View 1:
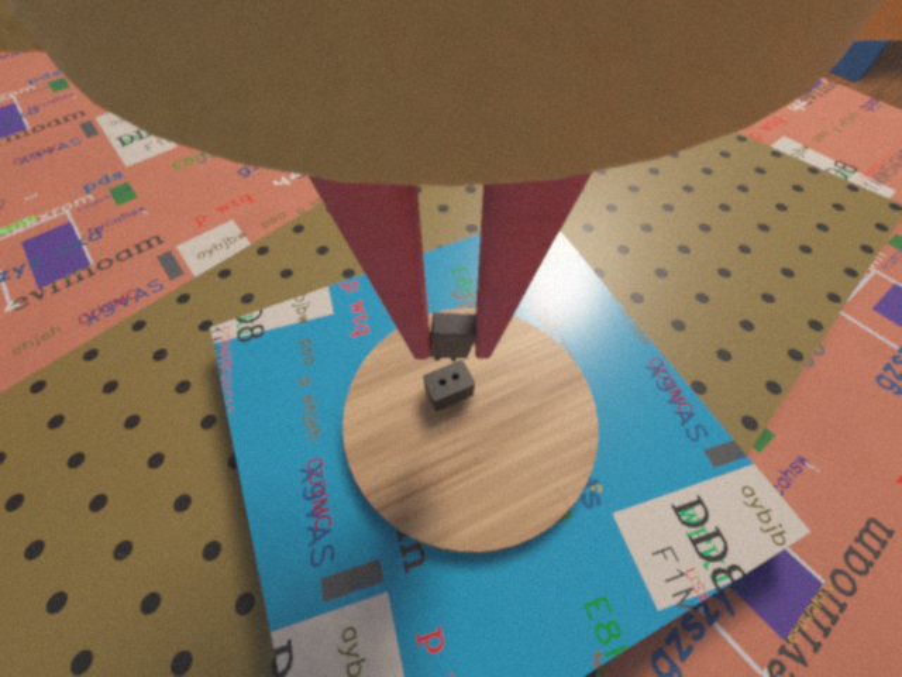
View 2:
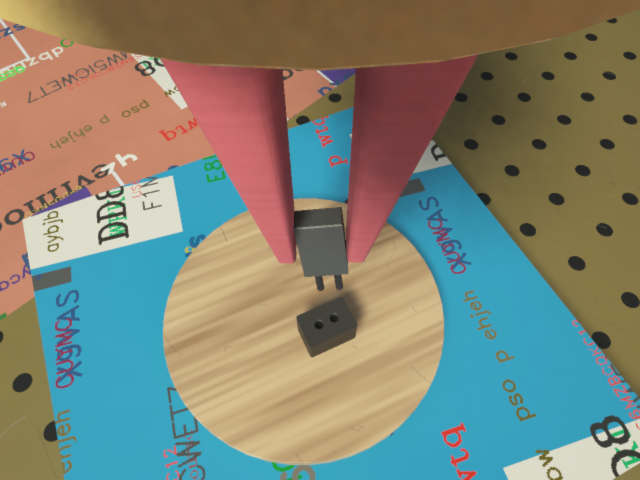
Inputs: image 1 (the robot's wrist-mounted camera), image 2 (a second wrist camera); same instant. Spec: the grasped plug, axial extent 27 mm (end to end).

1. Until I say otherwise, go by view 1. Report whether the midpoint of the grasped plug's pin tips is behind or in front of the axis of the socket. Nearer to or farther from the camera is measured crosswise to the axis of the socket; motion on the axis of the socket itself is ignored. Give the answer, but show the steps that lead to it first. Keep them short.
View 1: tip at (445, 358), socket at (448, 379)
View 2: tip at (330, 287), socket at (326, 321)
Let g be the gap along the axis, d the offset away from view 1's camera, and s the offset to the right in view 1
s ≈ -0.9 mm
In view 1 it looks 6.6 mm out along the axis: 0.44 g + 0.9 d + 0.01 s = 6.6
In view 2 it looks 9.0 mm out along the axis: 0.37 g - 0.93 d - 0.05 s = 9.0
Solving: g = 19.1 mm, d = -2.0 mm
Final answer: in front
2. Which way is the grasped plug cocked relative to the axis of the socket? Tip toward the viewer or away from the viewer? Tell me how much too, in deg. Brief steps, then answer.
If it were straight, the grasped plug would be seen about 29° from end-on
It's seen about 19° from end-on
Its rear end leans 29 - 19 = 10° toward the viewer, so its tip points away from the viewer
Final answer: 10° away
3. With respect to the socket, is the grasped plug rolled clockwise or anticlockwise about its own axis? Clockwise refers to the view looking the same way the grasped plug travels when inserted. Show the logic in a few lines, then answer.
Across its tip, its midline runs from (434, 358) to (456, 358)
Matched to the socket, that would run from (435, 362) to (455, 354)
So it's rolled about 24° clockwise
Final answer: clockwise
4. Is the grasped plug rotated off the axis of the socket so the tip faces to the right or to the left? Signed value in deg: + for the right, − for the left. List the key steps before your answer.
Tip at (445, 358)
20 mm back along its center line: (451, 334)
If it were straight, that would be at (443, 323)
The difference has a component of 7.6 px to the right
At about 3.69 px/mm, that's 7.6 / 3.69 = 2.1 mm
Its rear end leans asin(2.1 / 20) = 6° that way, so its tip points to the left
Final answer: -6
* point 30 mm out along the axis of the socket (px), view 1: (447, 334)
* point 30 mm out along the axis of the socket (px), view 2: (327, 276)
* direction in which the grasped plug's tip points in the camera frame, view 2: [0.12, 0.66, 0.74]
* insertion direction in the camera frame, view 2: [0.01, 0.52, 0.85]
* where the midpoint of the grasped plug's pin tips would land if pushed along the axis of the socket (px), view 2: (329, 314)
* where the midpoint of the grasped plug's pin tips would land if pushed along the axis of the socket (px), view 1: (446, 384)
